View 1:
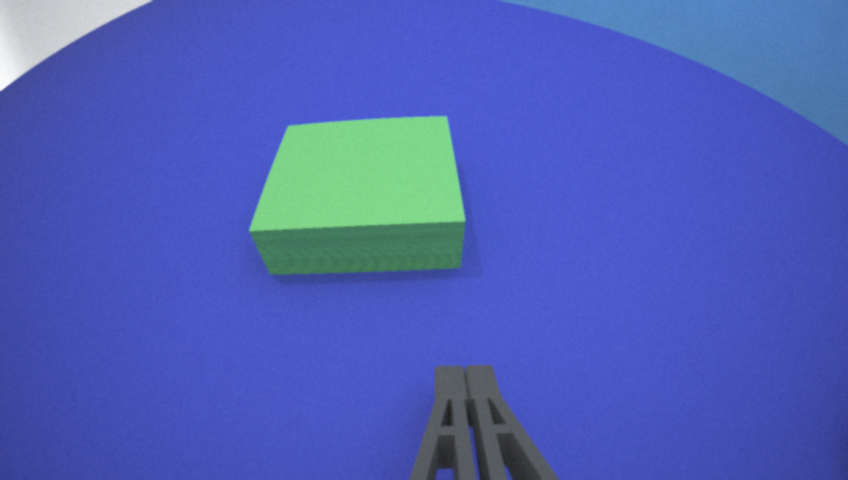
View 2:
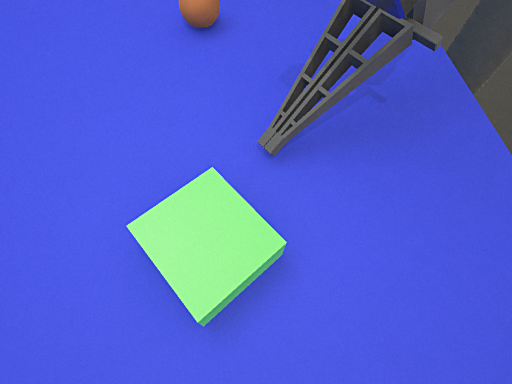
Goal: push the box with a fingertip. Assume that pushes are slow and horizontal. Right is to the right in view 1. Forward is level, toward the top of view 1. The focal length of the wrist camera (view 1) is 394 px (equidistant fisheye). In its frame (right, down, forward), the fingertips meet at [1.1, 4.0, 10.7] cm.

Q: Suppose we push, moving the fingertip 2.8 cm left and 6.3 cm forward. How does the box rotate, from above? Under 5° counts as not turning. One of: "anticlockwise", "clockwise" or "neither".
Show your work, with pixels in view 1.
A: The push goes from [463, 379] to [379, 222].
In view 1, it goes mostly up.
The center of mass is at [363, 187]. Projected to the push's height, it's at [364, 192].
The push's line passes through the center of mass.
Pushing up, through the center of mass, slides it with almost no turn.
Answer: neither
